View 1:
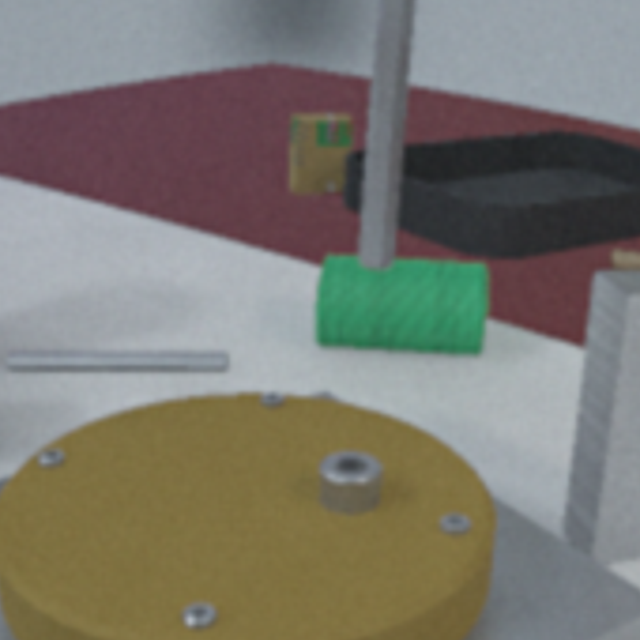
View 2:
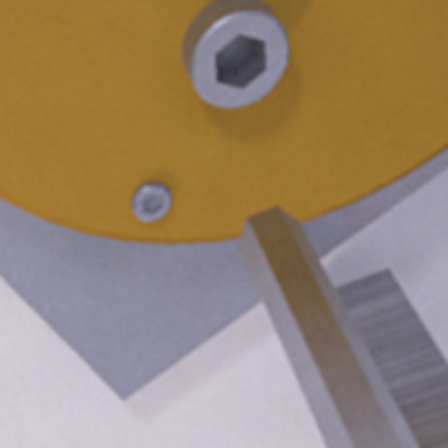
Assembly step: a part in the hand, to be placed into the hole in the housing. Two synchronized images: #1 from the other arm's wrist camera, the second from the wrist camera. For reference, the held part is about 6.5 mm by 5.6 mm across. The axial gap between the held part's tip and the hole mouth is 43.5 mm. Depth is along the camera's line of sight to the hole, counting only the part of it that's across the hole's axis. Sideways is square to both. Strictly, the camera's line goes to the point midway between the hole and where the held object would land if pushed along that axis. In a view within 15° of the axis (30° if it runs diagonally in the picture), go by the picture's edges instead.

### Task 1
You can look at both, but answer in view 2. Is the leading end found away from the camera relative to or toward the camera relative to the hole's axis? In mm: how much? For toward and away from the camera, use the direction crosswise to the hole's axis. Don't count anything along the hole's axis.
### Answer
away, 0.6 mm

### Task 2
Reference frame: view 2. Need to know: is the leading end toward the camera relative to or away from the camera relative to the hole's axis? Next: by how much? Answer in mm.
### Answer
away, 0.6 mm

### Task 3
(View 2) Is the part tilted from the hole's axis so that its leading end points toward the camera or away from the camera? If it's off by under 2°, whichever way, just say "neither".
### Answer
neither

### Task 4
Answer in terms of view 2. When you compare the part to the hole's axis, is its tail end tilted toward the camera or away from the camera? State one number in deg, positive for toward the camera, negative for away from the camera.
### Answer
-1.2

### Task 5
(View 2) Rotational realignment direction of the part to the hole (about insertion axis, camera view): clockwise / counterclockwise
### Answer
counterclockwise

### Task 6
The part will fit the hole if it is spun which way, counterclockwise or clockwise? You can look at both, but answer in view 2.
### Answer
counterclockwise

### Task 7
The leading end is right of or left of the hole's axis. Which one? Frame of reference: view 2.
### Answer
left

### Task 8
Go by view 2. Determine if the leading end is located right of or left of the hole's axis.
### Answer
left
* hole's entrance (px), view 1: (350, 465)
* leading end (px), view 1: (375, 265)
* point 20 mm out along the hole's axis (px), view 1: (353, 373)
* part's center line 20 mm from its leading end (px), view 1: (384, 157)
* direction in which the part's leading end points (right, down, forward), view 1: [-0.11, 0.87, 0.47]
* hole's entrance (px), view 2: (240, 62)
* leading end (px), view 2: (267, 231)
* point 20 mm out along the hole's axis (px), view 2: (272, 116)
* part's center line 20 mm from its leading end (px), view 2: (311, 323)
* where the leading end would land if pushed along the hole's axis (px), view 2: (200, 93)
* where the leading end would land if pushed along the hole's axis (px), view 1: (366, 477)

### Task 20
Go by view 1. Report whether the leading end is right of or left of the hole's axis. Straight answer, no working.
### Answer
right

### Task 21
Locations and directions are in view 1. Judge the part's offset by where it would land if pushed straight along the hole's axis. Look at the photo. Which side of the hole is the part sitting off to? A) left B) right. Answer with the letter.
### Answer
B
